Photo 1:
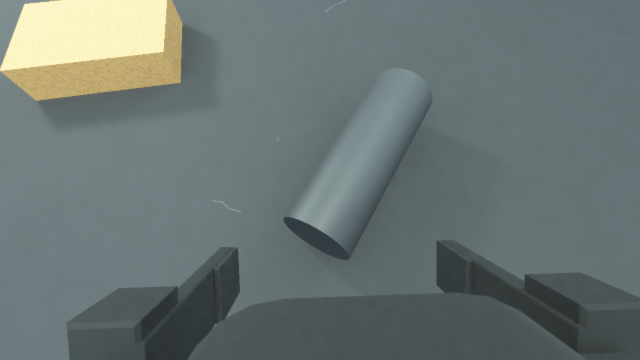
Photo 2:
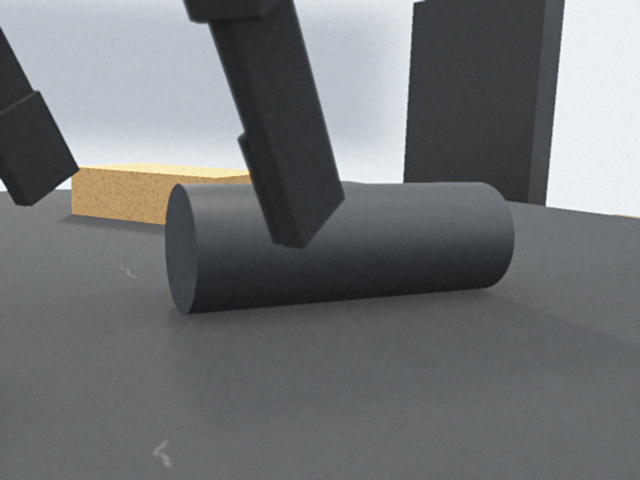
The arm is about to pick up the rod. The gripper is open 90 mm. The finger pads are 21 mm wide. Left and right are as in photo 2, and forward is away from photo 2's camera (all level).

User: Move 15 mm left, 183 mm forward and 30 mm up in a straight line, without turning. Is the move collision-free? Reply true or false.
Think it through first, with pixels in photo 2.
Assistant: Path of the gripper's tip: (161, 201) to (212, 106)
Height above the table: 37 mm to 67 mm
Nothing is in the way.
Answer: true
